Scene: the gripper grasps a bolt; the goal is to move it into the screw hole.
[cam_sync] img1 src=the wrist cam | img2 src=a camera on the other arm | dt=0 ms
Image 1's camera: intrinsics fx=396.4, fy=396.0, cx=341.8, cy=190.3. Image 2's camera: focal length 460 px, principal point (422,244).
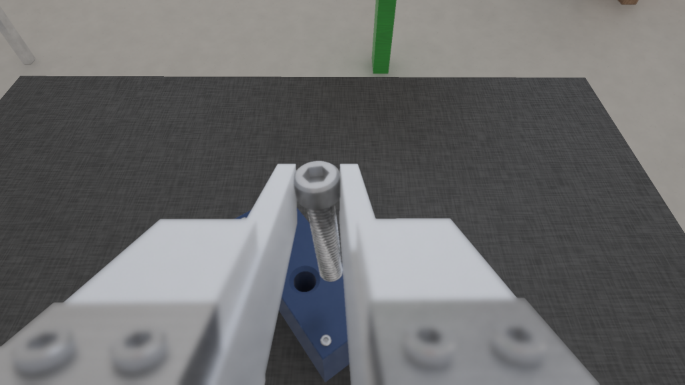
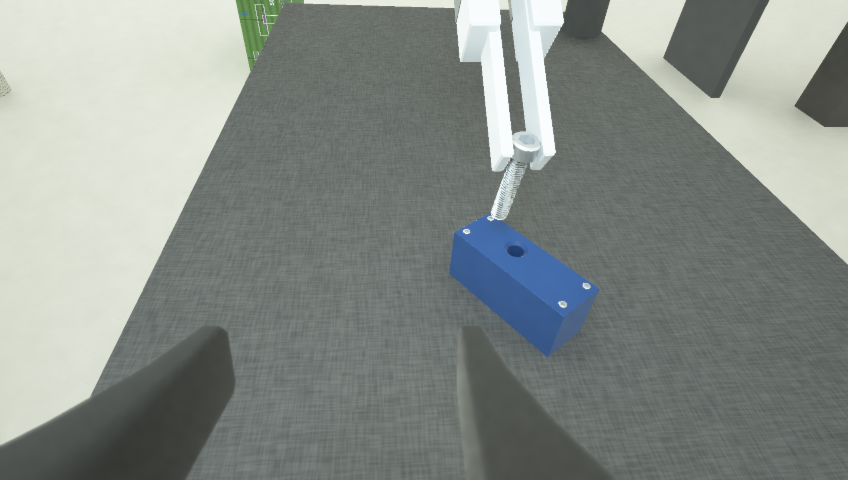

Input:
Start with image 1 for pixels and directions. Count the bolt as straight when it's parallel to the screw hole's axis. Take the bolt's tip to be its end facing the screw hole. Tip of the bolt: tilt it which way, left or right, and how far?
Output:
3° to the left

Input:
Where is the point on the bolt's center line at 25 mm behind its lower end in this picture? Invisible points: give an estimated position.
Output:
(325,233)

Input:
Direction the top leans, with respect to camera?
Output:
Away from the camera.

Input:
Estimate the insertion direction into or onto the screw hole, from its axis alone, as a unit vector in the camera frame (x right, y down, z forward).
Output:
[0.00, 0.62, 0.78]

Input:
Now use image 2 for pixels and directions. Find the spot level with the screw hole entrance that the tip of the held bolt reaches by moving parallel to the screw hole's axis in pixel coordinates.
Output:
(493,241)

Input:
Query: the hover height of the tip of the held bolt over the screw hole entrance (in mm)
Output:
22

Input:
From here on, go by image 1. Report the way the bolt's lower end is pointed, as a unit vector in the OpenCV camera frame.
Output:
[0.07, 0.72, 0.69]

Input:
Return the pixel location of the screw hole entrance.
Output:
(304,279)

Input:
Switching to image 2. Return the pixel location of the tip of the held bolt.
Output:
(498,214)

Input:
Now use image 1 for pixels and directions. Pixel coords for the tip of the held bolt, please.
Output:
(331,272)

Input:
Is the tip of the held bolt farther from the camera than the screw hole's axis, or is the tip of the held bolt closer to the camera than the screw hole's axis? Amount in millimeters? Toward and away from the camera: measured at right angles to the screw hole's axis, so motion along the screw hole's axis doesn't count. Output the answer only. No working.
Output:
9 mm closer

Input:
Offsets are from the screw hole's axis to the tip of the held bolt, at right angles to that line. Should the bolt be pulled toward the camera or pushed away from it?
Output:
pushed

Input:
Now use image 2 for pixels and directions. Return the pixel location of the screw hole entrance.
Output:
(516,248)

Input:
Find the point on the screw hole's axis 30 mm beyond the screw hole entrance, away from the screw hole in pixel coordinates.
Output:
(525,210)

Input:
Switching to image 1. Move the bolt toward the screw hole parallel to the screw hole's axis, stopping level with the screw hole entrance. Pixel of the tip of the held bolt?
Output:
(332,293)

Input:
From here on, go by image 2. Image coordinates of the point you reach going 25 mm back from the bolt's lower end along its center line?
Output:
(510,183)

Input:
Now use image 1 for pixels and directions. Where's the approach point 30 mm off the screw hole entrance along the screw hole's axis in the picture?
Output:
(299,247)

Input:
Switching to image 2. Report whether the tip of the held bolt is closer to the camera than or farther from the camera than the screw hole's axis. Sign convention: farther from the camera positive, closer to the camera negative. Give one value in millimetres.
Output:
2
